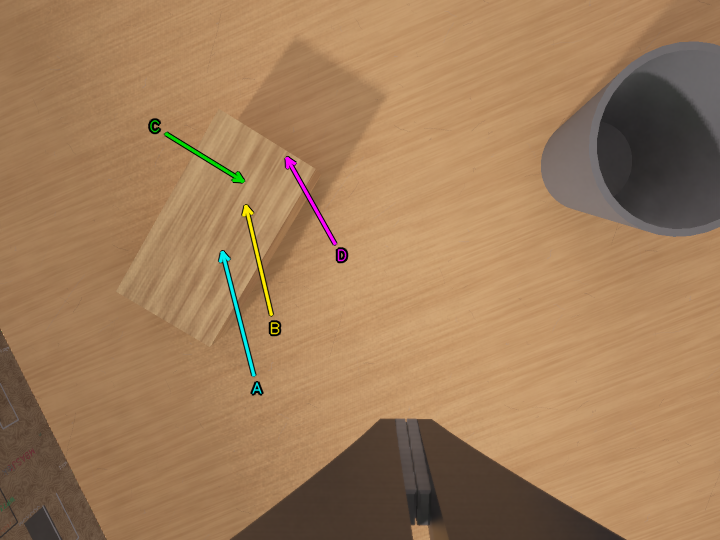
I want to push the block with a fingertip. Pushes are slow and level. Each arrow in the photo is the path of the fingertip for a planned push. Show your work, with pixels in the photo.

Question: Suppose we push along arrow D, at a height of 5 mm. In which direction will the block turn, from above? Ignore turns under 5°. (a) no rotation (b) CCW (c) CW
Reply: Center of mass: (223, 230)
Path: (334, 243) to (287, 158)
Looking along the push, its line passes 54 mm right of the center of mass.
Pushing on the right turns it counterclockwise.
Answer: b
